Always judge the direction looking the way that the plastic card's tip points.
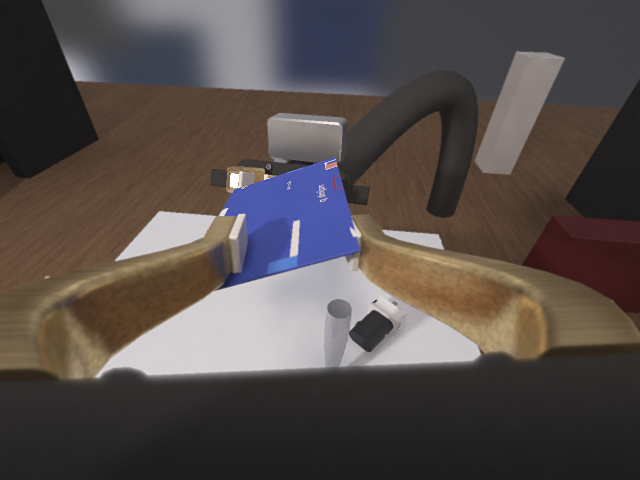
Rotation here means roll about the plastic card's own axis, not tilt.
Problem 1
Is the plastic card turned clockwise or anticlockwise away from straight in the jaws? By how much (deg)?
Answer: anticlockwise, 19°
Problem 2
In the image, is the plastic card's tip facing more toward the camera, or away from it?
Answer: away
